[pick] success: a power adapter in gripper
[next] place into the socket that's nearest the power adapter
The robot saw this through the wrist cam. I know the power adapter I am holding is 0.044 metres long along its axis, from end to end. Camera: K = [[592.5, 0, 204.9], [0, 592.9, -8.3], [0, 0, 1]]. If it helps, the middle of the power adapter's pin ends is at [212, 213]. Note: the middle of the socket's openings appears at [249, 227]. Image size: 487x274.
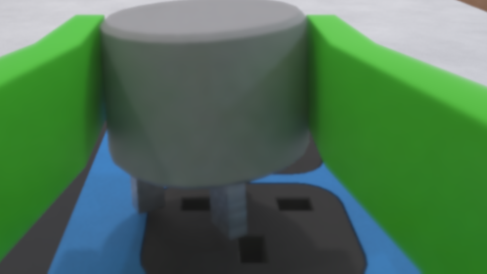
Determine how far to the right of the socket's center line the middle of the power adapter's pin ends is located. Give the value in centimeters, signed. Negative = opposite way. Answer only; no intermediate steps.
-0.8
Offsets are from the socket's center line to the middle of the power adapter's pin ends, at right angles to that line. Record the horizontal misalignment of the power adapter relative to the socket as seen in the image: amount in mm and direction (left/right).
8 mm left
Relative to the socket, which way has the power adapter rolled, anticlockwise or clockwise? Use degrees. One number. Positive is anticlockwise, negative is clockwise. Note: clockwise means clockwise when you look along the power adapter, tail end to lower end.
+26
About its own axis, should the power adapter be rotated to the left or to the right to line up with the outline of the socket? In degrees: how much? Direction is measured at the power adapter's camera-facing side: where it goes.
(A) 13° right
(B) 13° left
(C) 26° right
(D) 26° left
D
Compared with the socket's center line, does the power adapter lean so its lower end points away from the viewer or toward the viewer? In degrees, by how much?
toward, 1°
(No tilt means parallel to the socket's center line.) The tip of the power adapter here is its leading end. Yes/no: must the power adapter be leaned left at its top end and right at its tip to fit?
no
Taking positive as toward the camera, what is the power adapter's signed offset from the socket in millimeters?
-2 mm
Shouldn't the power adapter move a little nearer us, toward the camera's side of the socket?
Yes
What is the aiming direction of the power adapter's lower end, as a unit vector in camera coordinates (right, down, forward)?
[0.05, 0.99, 0.15]
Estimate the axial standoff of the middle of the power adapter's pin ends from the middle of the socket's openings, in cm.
0.2 cm
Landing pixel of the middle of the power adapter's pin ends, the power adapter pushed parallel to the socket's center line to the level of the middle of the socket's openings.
[212, 222]
